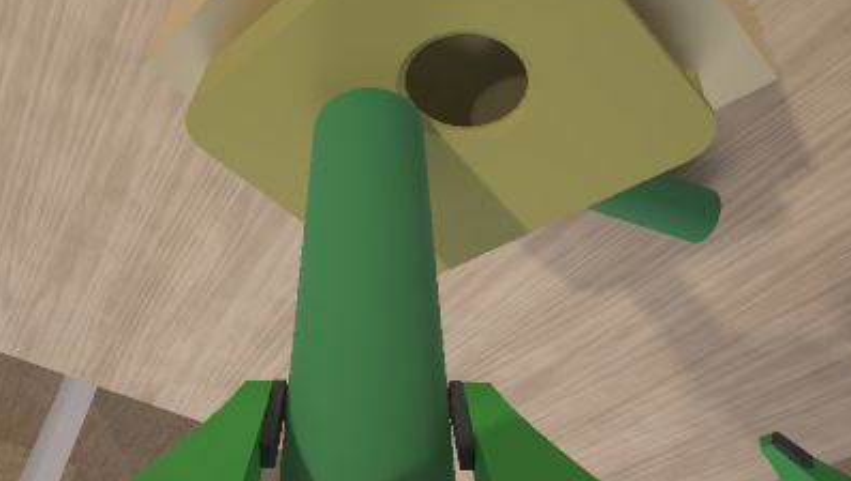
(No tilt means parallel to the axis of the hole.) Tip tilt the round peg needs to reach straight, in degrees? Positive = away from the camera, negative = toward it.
-7°
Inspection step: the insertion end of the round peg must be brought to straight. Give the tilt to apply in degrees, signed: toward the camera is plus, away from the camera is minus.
7°
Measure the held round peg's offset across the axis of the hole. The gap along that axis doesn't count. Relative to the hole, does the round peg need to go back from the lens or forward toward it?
Forward toward the lens, 16.2 mm.
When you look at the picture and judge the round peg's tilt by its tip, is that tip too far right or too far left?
The tip is too far left.
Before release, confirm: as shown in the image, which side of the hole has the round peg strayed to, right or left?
Left
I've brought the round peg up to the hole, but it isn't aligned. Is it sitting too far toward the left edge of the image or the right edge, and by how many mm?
The left edge, 22.4 mm
